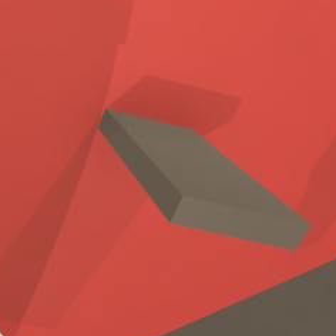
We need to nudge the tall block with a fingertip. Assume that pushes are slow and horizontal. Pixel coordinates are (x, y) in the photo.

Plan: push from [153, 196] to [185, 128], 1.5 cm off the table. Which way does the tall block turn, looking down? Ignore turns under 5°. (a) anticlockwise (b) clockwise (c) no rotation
a
